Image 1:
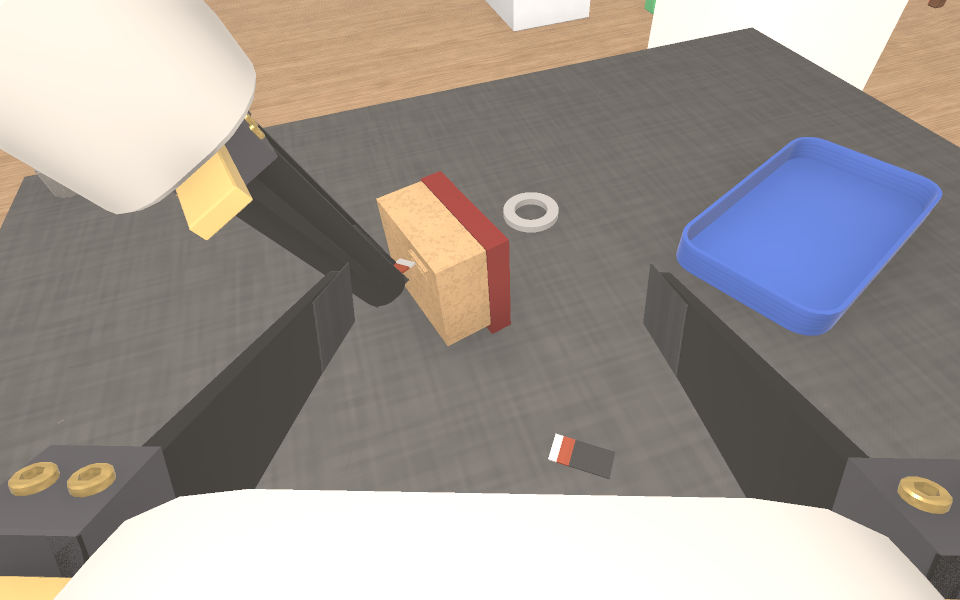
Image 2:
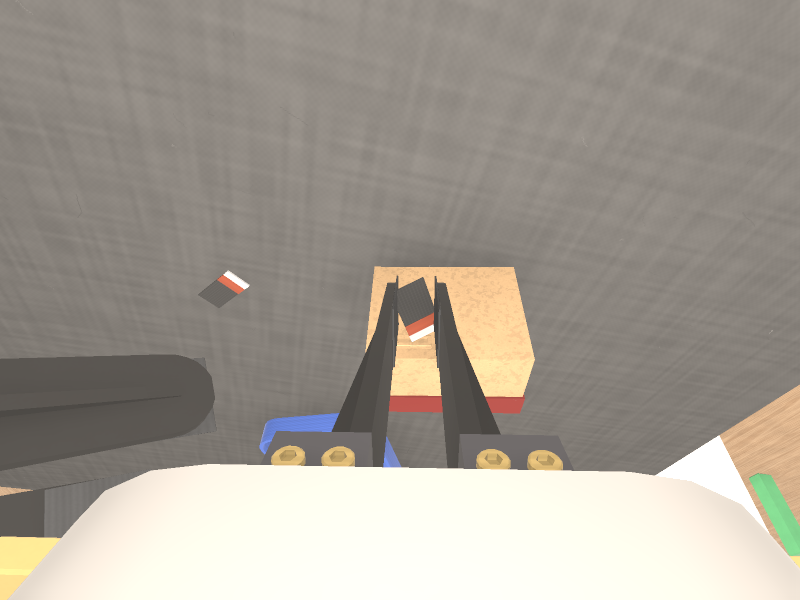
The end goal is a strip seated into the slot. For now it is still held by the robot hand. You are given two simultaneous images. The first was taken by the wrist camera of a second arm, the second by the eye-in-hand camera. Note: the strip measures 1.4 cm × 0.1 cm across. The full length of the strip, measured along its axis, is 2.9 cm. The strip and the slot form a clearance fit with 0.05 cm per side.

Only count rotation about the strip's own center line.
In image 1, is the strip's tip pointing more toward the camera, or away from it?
Away

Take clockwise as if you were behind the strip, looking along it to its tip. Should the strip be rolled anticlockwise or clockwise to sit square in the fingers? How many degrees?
Clockwise, 22°

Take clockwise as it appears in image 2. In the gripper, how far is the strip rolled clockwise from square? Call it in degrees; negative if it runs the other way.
-22

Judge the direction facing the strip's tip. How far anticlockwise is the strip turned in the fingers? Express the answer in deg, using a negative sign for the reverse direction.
-22
